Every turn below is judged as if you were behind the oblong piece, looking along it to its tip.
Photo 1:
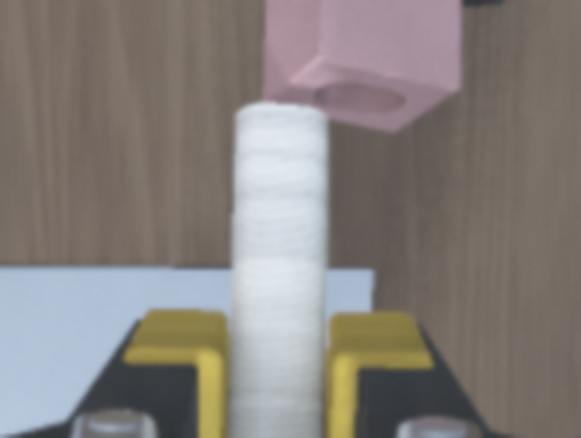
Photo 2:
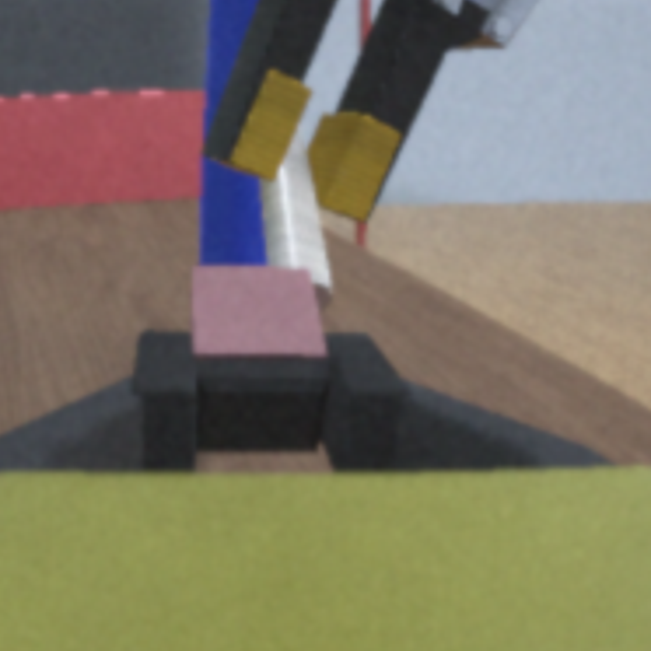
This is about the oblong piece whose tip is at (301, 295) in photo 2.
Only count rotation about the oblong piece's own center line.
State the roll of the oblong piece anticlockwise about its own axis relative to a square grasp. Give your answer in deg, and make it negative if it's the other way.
-9
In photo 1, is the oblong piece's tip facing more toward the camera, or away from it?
Away
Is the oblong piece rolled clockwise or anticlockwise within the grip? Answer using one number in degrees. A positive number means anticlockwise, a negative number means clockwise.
-9
